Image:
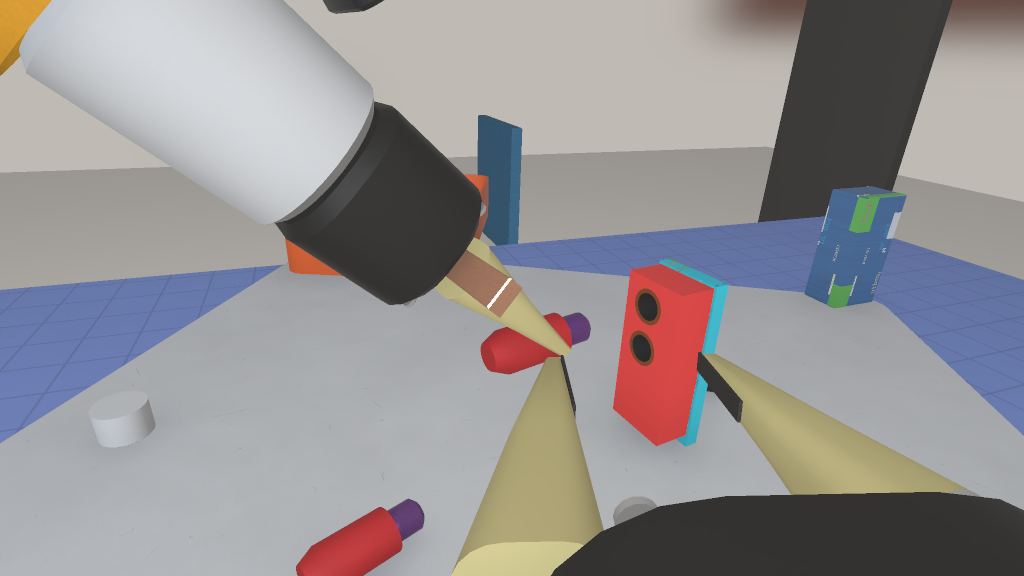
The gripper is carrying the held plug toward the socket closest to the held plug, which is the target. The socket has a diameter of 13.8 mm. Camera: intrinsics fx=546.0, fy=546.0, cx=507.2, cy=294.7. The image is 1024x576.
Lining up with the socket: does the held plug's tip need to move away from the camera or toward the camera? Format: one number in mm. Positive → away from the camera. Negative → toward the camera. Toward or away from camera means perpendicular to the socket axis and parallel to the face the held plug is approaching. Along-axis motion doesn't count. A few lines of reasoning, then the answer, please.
Tip at (584, 325), socket at (647, 306)
Gap along the axis ≈ 38.0 mm
Pushed straight in, it lands at (649, 310)
Its miss has a component of 1.1 px toward the camera
Scale that way ≈ 1.38 px/mm
Offset = 1.1 / 1.38 = 0.8 mm
Answer: +0.8
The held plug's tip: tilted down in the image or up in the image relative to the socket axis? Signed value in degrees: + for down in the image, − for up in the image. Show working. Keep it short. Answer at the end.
Tip at (584, 325)
30 mm back along its center line: (527, 343)
If it were straight, that would be at (525, 339)
The difference has a component of 5.1 px down in the image
At about 2.38 px/mm, that's 5.1 / 2.38 = 2.1 mm
Its back end leans asin(2.1 / 30) = 4° that way, so its tip points up in the image
Answer: -4
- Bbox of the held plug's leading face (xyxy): [577, 315, 590, 335]
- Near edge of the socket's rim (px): (657, 304)
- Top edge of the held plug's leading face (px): (581, 315)
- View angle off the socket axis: 50°
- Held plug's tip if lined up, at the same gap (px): (582, 322)
